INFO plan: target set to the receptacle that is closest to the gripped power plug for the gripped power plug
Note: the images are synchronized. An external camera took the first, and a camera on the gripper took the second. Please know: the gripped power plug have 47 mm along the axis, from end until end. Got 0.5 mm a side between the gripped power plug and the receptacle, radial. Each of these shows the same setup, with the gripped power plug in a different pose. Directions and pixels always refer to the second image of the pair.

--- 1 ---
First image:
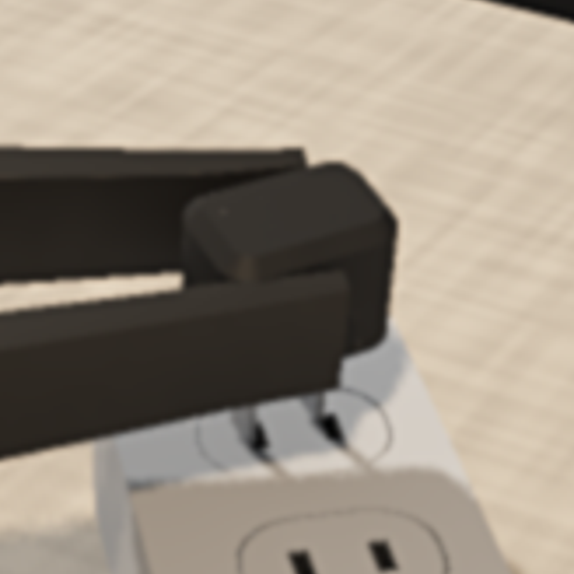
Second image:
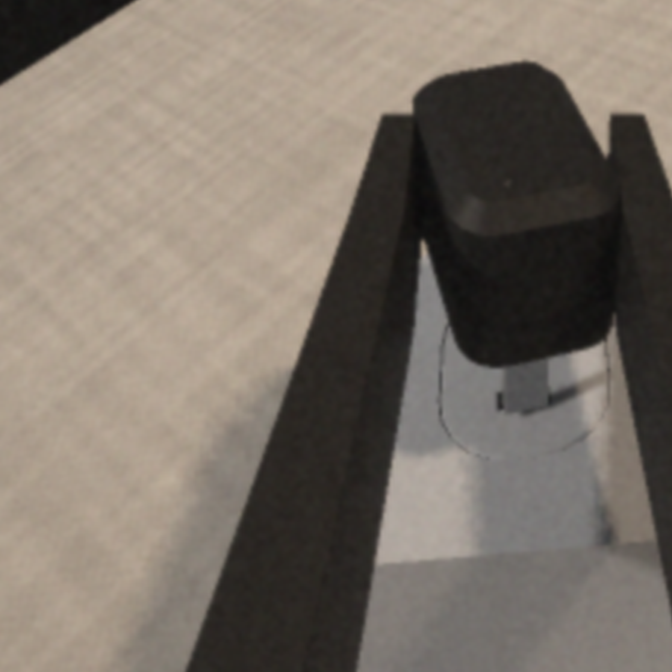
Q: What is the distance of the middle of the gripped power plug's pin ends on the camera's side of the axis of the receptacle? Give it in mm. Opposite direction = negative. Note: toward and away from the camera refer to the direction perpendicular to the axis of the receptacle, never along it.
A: 2

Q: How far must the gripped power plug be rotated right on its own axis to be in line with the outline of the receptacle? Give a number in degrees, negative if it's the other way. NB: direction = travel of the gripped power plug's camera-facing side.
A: -16

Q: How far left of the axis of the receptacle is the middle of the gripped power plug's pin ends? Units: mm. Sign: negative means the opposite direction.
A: 2

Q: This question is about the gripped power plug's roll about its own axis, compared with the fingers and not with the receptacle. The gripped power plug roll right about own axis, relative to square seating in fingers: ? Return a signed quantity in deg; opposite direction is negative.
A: 16
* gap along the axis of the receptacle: 2 mm

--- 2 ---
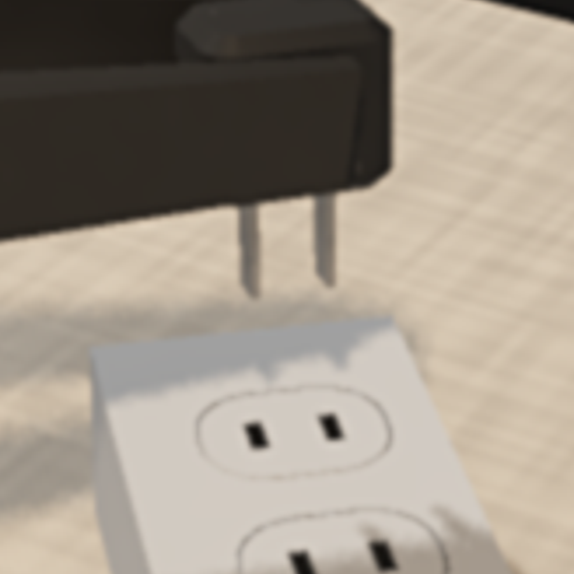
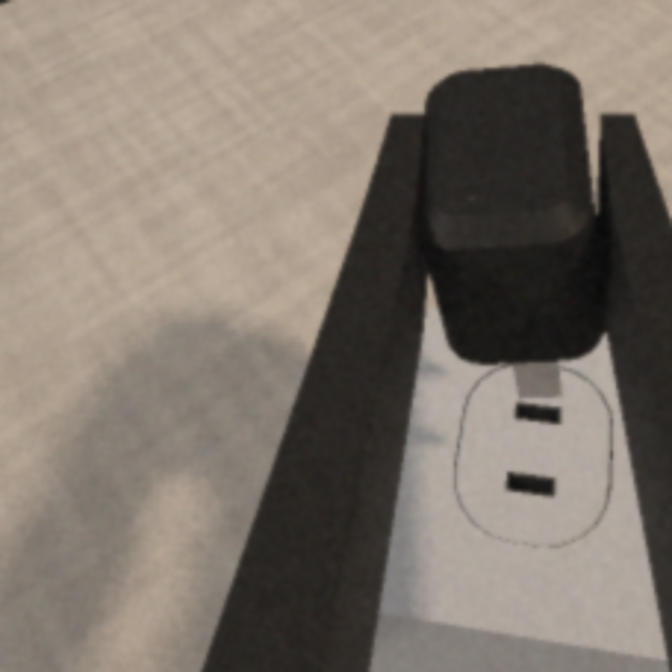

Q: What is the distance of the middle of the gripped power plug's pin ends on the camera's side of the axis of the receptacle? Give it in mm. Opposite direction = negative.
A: 2

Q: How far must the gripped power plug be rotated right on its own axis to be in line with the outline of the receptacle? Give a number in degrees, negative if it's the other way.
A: -7

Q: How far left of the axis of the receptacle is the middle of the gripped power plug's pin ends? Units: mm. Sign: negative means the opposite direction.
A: -1

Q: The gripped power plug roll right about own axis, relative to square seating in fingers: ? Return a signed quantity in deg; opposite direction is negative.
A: 0
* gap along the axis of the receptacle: 29 mm

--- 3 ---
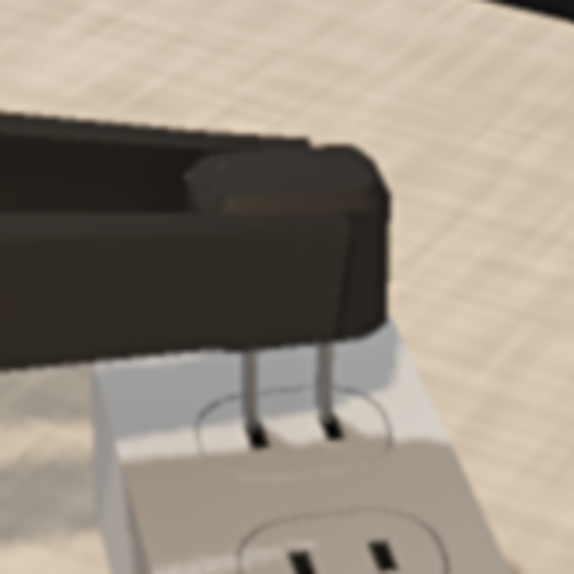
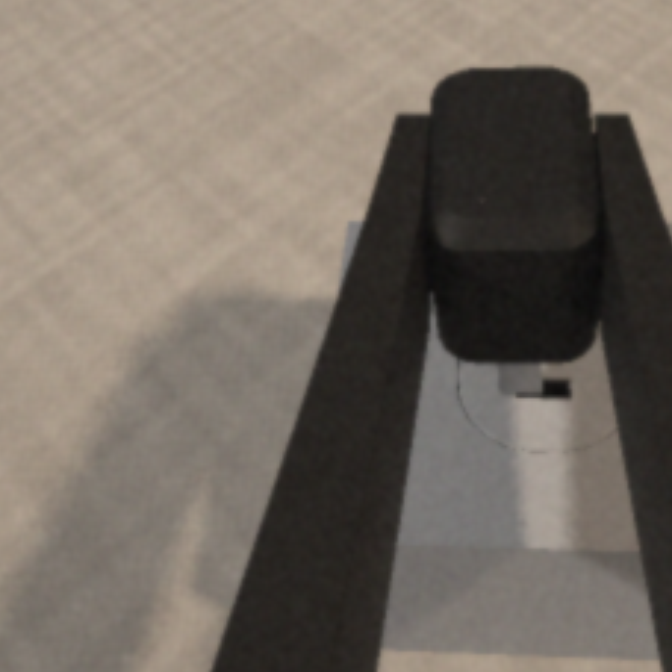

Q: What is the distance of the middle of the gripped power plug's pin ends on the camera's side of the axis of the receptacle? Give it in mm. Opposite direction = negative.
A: 1

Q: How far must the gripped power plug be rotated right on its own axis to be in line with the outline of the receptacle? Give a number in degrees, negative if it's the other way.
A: 0

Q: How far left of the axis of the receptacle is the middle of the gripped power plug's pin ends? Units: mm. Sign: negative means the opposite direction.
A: 3

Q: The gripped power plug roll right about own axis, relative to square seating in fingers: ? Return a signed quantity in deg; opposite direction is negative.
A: 0
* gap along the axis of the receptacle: 0 mm

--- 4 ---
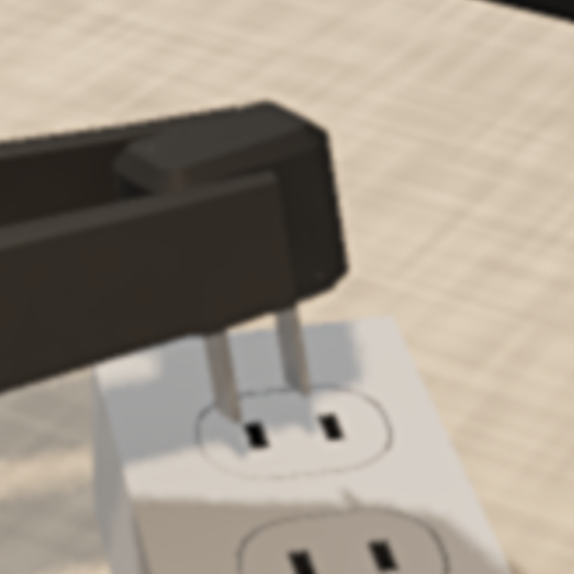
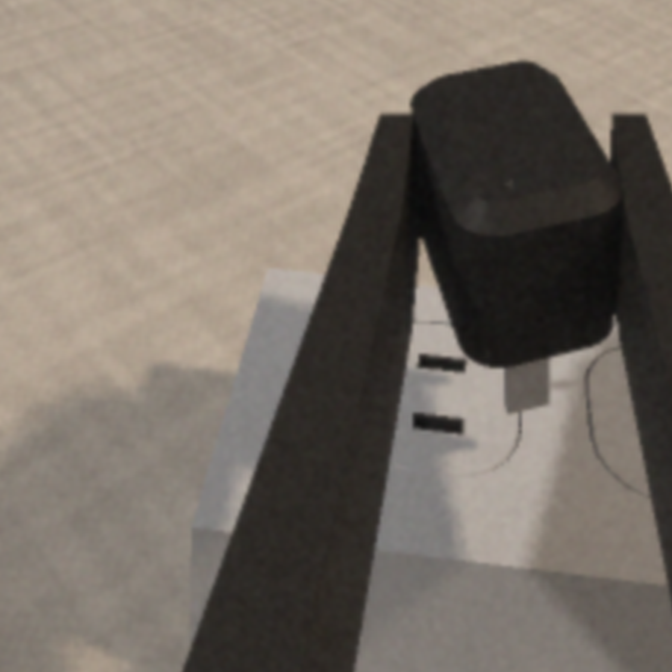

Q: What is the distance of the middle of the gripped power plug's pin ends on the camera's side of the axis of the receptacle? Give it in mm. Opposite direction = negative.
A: 6

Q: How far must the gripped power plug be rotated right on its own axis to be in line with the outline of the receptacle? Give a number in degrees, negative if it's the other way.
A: -18

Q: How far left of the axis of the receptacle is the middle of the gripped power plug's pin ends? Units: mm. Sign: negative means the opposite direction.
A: -11

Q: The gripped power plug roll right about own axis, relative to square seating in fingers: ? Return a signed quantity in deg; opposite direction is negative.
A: 18
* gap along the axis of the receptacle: 13 mm
